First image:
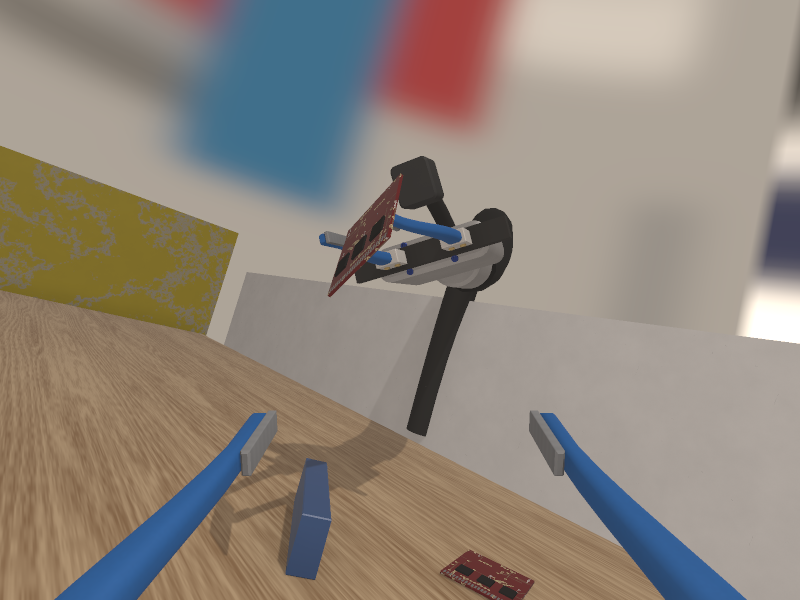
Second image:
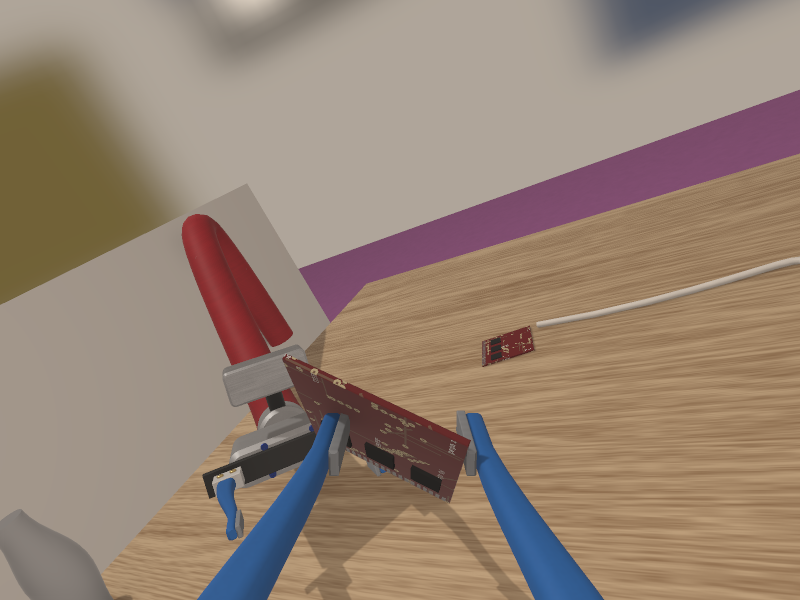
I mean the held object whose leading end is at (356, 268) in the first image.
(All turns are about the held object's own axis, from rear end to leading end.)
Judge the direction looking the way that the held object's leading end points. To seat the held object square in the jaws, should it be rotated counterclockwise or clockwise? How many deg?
Counterclockwise, 26 degrees
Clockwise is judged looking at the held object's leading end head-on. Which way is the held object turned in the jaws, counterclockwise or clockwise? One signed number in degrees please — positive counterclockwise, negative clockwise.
26
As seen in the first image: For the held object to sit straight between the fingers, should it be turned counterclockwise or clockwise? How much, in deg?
Clockwise, 26 degrees
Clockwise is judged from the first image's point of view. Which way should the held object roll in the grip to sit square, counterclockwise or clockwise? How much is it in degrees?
Clockwise, 26 degrees
